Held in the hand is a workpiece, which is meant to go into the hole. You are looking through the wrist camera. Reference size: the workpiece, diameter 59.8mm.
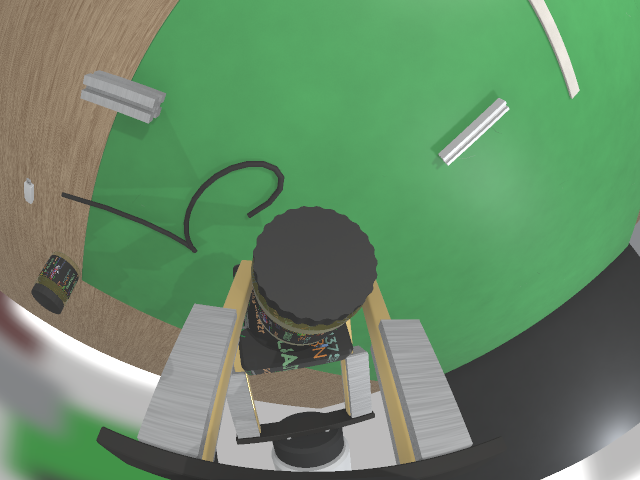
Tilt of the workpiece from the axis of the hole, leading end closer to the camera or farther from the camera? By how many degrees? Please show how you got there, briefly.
Leading end at (299, 303)
50 mm back along its center line: (309, 276)
If it were straight, that would be at (305, 262)
The difference has a component of 12.9 px closer to the camera
At about 1.58 px/mm, that's 12.9 / 1.58 = 8.2 mm
Its rear end leans asin(8.2 / 50) = 9° that way, so its leading end points farther from the camera
Answer: 9° farther
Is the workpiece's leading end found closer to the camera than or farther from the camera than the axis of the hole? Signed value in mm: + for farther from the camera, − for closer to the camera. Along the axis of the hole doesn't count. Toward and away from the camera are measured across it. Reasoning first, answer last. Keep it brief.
Leading end at (299, 303), hole at (287, 307)
Gap along the axis ≈ 12.0 mm
Pushed straight in, it lands at (298, 310)
Its miss has a component of 1.4 px closer to the camera
Scale that way ≈ 1.22 px/mm
Offset = 1.4 / 1.22 = 1.1 mm
Answer: -1.1
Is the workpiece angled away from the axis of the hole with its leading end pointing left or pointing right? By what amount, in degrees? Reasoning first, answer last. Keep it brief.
Leading end at (299, 303)
50 mm back along its center line: (309, 276)
If it were straight, that would be at (305, 262)
The difference has a component of 5.5 px right
At about 1.9 px/mm, that's 5.5 / 1.9 = 2.9 mm
Its rear end leans asin(2.9 / 50) = 3° that way, so its leading end points left
Answer: 3° left
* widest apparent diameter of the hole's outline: 87 px
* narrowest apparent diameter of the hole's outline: 78 px
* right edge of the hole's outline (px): (330, 312)
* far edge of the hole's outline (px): (291, 271)
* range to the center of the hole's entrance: 19.4 cm
